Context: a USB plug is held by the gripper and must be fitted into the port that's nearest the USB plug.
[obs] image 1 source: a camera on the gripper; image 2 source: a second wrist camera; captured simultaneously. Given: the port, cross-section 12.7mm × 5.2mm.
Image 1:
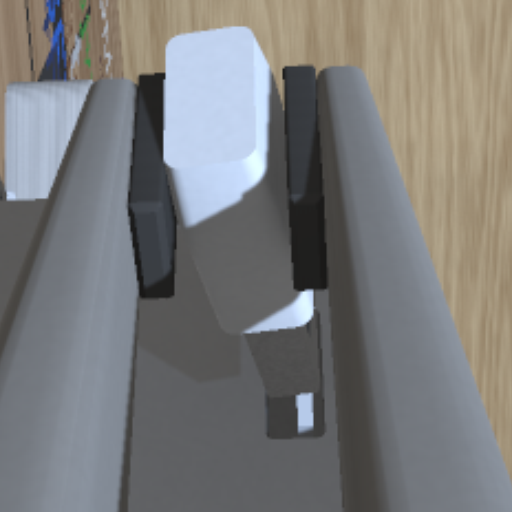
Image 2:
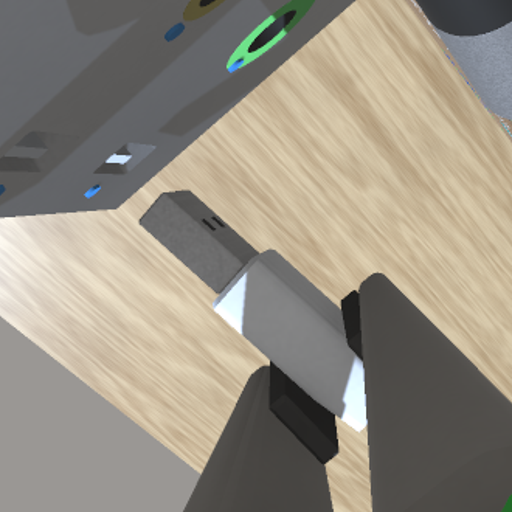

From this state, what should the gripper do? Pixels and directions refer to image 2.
Swing the USB plug's tail end 8.7° left, pivoting on its tip. Then slide it straight in.
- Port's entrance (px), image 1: (293, 372)
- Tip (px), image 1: (292, 333)
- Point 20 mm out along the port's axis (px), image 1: (287, 250)
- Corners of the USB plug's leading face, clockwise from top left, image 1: (264, 277), (314, 271), (321, 393), (268, 399)
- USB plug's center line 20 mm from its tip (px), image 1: (246, 201)
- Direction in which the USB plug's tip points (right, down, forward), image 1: [0.18, 0.67, 0.72]
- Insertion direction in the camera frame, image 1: [0.03, 0.67, 0.75]
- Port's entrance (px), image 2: (126, 159)
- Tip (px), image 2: (163, 204)
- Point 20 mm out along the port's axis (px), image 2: (238, 295)
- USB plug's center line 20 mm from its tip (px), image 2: (294, 322)
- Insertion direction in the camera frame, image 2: [-0.63, -0.77, -0.03]
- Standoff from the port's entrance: 6.6 mm
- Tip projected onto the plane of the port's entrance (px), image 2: (126, 159)
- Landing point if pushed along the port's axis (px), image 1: (294, 370)
